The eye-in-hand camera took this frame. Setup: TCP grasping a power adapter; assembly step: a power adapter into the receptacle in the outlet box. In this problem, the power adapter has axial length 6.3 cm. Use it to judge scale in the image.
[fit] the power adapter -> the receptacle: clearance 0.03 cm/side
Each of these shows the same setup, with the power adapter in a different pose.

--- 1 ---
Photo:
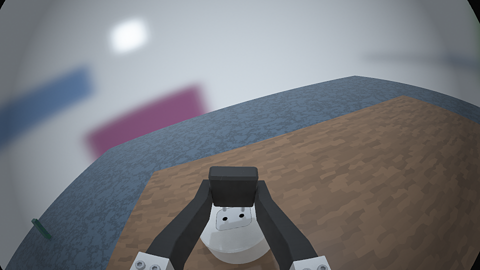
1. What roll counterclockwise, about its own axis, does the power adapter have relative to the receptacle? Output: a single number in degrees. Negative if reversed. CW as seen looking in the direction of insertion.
-4

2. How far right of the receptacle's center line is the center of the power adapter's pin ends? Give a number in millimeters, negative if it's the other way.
4

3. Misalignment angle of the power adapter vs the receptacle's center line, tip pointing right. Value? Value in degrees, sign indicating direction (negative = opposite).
-10
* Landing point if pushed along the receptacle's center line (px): (236, 217)
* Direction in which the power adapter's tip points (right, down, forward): [-0.01, 0.79, 0.61]
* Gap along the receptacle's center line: 12 mm

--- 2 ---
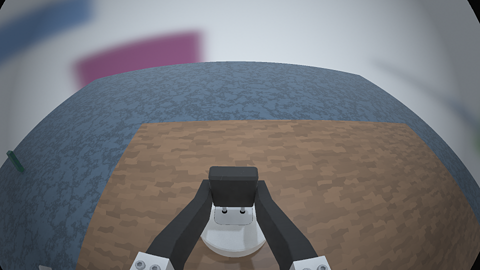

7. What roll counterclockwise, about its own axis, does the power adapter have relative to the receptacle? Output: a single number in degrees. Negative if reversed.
0

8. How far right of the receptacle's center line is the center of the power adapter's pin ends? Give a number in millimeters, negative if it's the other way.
0

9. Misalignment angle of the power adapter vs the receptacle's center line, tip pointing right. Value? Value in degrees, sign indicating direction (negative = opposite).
0
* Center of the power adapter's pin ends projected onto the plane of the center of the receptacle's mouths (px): (233, 211)
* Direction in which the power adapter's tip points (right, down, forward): [-0.01, 0.79, 0.61]
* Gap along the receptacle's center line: 3 mm

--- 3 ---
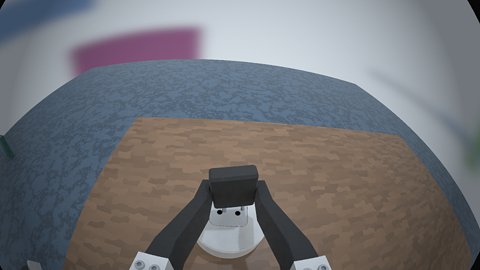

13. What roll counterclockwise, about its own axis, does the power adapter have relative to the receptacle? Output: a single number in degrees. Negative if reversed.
8

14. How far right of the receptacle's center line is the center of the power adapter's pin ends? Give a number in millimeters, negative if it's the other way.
5

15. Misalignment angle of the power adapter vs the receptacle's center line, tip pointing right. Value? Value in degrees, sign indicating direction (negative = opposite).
5
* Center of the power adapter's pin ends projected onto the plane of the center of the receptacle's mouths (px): (233, 211)
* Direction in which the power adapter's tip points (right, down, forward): [-0.01, 0.79, 0.61]
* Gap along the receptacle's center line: 4 mm

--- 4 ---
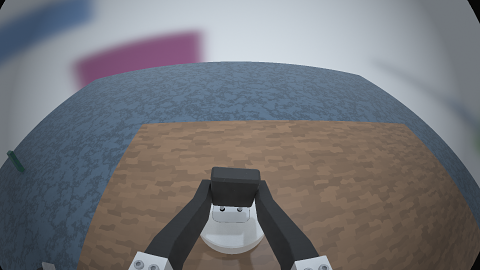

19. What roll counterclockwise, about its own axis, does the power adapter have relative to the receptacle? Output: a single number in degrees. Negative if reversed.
0

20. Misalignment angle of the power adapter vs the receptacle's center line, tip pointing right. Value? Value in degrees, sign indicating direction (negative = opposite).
-4
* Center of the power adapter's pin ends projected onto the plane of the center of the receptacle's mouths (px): (231, 211)
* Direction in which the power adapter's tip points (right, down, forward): [-0.09, 0.75, 0.65]
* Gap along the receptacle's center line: 7 mm

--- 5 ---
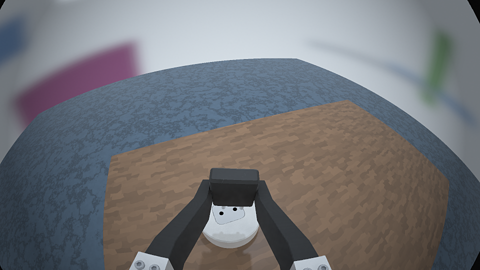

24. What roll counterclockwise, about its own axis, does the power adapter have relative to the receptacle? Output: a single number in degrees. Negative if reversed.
-21

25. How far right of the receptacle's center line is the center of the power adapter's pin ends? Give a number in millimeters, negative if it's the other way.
5

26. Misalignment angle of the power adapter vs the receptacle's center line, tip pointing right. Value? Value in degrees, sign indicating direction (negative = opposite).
-2
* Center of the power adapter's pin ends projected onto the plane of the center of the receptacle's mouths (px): (232, 223)
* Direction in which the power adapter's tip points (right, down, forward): [-0.04, 0.74, 0.67]

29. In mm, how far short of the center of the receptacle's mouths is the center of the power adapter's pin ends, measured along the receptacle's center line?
Hard to tell from this far: probably 27 to 51 mm. A closer look would help.

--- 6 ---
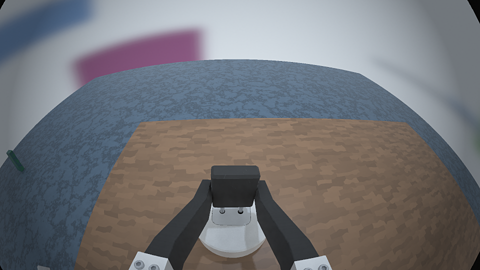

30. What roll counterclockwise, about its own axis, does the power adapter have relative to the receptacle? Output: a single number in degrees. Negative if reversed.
5

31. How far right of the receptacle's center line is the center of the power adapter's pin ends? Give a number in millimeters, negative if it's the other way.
0

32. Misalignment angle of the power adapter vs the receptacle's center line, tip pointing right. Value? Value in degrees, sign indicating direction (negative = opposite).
-4
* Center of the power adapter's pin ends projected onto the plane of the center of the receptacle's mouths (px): (231, 211)
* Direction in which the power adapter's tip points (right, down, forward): [-0.07, 0.82, 0.57]
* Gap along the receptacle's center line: 1 mm

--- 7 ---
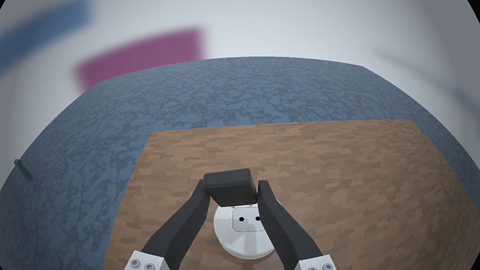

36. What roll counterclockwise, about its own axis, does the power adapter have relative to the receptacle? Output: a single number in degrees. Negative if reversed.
0

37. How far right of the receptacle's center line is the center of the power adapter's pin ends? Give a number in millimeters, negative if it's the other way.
-9

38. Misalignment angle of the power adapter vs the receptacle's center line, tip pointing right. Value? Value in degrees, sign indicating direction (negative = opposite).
11
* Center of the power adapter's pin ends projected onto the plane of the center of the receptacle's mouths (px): (242, 215)
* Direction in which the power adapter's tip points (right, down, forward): [0.23, 0.67, 0.70]

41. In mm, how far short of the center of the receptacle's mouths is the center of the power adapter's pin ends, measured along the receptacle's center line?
Hard to tell from this far: probably 10 to 31 mm. A closer look would help.

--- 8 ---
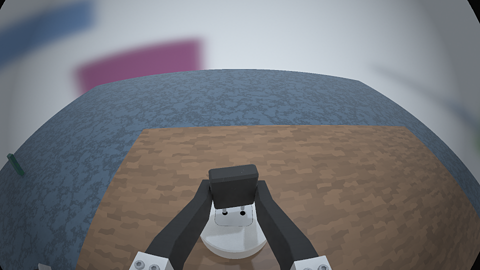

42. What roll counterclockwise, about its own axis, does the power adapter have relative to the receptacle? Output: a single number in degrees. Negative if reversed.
11

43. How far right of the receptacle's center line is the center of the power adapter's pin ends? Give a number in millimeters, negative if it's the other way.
0

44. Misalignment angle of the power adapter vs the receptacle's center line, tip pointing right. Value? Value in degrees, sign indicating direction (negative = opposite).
0
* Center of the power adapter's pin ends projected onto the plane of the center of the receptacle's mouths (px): (233, 212)
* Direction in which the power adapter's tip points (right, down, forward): [-0.01, 0.79, 0.61]
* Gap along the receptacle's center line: 6 mm
